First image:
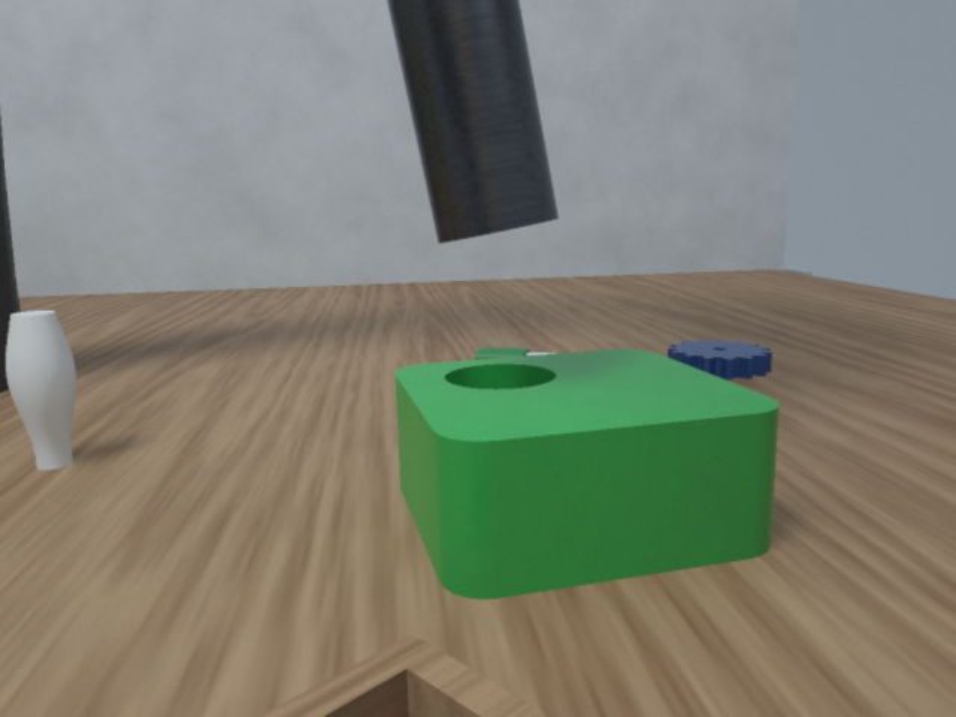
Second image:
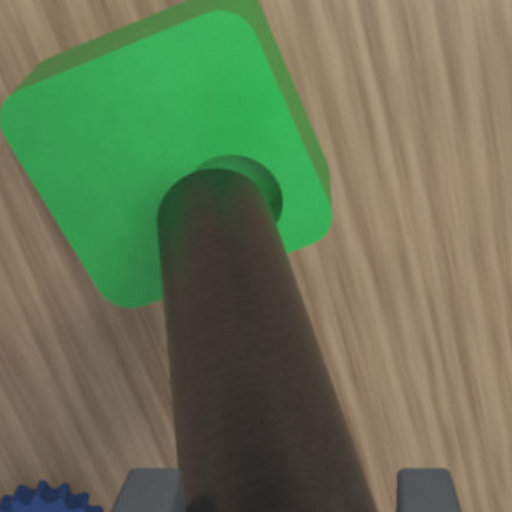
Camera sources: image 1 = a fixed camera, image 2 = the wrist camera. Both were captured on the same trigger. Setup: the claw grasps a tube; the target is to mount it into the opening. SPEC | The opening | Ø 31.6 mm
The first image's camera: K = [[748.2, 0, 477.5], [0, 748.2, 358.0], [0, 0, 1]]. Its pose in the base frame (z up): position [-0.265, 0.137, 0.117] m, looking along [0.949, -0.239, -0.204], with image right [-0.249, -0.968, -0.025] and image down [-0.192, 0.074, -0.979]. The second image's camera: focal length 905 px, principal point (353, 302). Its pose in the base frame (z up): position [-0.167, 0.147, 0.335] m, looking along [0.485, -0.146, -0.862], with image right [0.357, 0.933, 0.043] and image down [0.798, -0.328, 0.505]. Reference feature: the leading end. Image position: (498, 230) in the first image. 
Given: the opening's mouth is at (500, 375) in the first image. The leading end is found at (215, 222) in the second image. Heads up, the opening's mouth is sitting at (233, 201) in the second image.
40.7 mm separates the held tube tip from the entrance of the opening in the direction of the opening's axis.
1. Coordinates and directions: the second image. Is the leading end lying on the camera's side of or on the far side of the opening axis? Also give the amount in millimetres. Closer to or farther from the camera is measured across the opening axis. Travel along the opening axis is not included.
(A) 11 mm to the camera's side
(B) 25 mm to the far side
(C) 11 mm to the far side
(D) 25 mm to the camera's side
A
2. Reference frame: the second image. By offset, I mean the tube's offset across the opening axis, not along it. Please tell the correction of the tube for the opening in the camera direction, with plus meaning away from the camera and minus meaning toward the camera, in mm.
+11 mm
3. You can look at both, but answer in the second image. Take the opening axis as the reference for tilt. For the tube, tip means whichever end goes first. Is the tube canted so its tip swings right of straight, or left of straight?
Left
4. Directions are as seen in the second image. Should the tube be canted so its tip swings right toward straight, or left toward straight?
Right
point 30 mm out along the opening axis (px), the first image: (498, 269)
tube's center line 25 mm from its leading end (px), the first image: (478, 131)
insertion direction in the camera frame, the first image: [0.02, 0.98, 0.20]
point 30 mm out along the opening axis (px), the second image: (225, 243)
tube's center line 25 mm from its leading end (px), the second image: (224, 264)
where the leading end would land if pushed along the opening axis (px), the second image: (226, 166)
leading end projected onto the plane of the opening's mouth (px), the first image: (501, 386)
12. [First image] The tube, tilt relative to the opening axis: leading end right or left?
right
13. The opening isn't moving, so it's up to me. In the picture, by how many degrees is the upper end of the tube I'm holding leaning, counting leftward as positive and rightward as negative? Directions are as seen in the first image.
10.2°
